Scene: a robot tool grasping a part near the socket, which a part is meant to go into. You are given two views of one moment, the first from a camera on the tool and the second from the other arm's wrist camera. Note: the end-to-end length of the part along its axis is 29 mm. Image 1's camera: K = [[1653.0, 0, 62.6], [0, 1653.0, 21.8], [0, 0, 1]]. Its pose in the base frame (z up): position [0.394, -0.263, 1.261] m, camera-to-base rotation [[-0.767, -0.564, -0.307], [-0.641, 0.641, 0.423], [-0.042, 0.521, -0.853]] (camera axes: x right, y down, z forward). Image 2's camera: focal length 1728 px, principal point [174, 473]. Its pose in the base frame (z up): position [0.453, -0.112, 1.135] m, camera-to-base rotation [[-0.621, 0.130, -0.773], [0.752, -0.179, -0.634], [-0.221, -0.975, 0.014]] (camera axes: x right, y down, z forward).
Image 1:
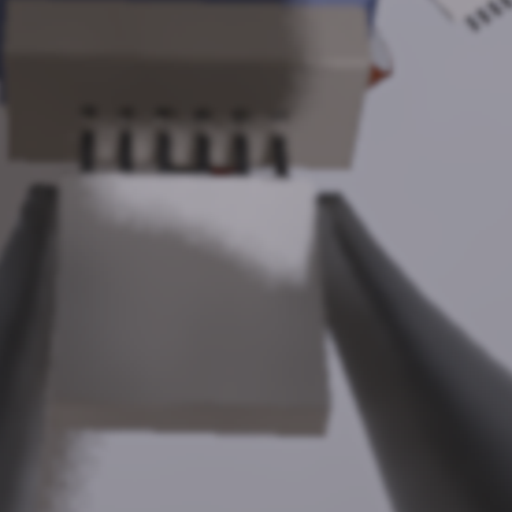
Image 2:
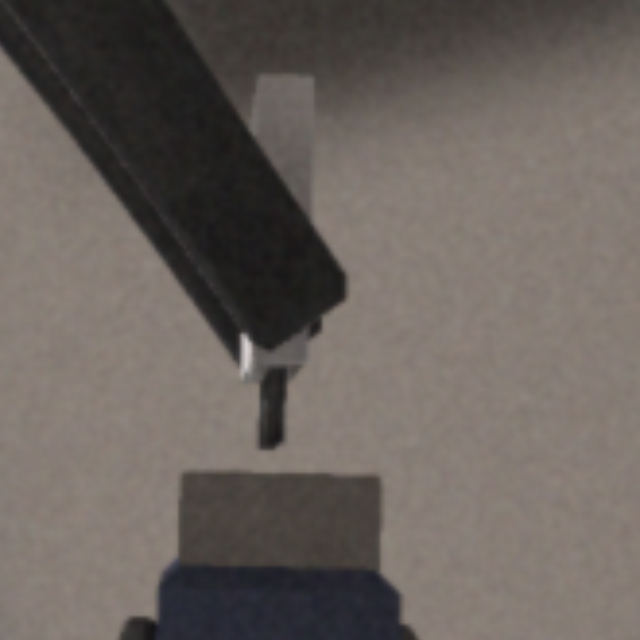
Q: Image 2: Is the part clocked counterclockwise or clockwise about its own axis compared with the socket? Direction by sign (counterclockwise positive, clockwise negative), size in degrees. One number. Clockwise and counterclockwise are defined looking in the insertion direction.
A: 0
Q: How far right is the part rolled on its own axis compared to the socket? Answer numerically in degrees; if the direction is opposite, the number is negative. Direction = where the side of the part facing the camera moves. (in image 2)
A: 0
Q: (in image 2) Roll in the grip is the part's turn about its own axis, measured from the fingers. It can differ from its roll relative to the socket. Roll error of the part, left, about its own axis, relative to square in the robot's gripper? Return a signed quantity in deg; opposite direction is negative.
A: 0
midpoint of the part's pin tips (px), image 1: [183, 137]
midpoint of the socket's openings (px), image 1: [183, 116]
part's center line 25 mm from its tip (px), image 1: [189, 373]
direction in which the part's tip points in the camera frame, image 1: [0.03, -0.71, 0.70]
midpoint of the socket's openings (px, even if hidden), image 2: [270, 476]
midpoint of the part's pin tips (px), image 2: [270, 446]
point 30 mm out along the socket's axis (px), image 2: [278, 128]
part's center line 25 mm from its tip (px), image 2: [277, 156]
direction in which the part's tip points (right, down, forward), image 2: [-0.02, 1.00, -0.02]
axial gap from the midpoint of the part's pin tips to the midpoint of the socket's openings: 3 mm
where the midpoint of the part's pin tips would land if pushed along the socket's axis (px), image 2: [270, 476]
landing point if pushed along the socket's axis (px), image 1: [183, 116]
